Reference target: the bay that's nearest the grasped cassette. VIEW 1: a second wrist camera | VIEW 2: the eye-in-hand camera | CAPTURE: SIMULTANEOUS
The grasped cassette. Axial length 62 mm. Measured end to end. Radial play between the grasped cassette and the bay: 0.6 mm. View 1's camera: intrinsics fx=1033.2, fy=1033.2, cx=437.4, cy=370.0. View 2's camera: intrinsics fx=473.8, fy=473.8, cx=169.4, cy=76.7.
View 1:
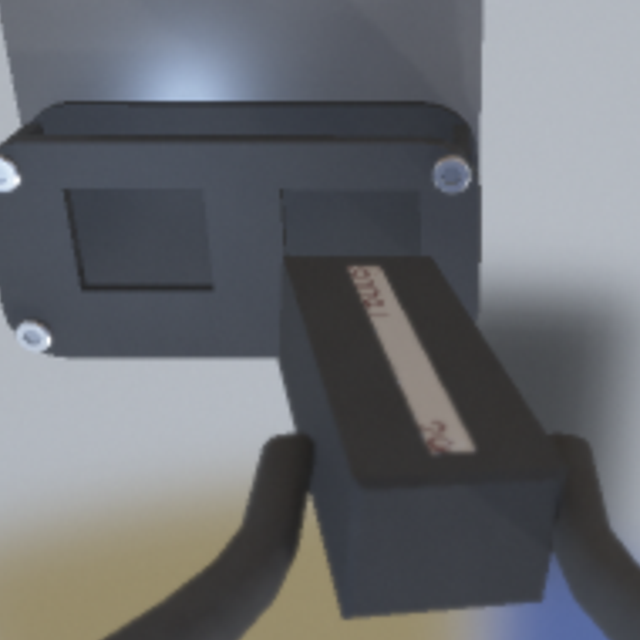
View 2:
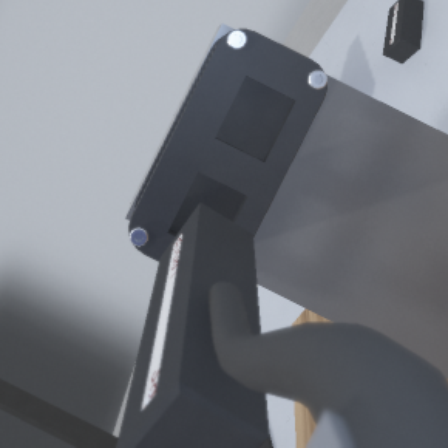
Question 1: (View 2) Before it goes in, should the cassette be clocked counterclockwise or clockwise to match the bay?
counterclockwise

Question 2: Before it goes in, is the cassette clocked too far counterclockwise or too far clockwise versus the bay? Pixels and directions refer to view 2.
clockwise

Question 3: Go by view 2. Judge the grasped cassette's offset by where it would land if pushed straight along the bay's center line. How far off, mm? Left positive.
2.1 mm

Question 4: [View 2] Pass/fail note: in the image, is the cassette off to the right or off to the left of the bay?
Off to the left

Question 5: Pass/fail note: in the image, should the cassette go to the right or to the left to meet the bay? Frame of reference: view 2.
To the right

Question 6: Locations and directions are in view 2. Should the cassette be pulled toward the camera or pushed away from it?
pulled

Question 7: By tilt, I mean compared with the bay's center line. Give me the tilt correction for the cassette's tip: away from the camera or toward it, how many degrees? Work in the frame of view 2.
Away from the camera, 12°

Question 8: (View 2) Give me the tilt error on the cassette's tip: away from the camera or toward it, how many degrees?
Toward the camera, 12°

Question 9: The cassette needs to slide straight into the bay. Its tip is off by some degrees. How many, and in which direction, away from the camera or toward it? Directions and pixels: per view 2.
12 degrees, toward the camera.

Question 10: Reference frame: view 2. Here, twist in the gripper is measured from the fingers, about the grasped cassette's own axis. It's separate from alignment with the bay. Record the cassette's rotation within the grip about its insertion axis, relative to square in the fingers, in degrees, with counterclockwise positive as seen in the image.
-6°

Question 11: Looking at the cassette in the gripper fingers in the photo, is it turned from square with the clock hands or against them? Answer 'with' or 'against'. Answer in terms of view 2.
with

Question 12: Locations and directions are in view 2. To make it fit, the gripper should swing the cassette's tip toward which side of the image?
Left

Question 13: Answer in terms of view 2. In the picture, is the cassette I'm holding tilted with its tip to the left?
No

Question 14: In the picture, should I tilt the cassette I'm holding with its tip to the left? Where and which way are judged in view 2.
Yes
